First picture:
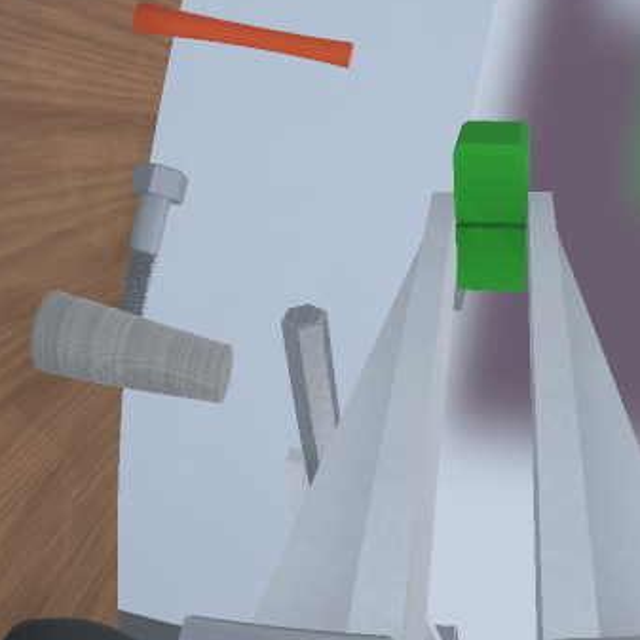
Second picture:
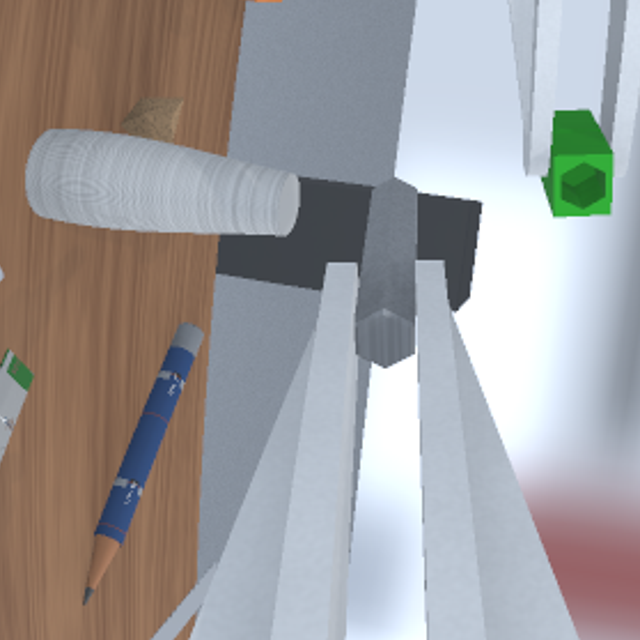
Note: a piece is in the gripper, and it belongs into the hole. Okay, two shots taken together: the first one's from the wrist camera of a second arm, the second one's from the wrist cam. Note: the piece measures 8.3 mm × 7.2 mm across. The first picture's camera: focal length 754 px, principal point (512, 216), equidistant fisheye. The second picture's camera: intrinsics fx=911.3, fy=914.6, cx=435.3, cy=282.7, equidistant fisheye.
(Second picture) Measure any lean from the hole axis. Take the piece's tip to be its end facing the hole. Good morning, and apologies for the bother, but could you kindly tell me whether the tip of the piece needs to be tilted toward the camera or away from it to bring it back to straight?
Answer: Toward

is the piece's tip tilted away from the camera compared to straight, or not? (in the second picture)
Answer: yes

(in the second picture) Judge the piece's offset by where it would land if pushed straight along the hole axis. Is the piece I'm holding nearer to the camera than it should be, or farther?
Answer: It's nearer than it should be.

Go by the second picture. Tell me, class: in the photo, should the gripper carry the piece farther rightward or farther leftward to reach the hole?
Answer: It should carry it farther rightward.
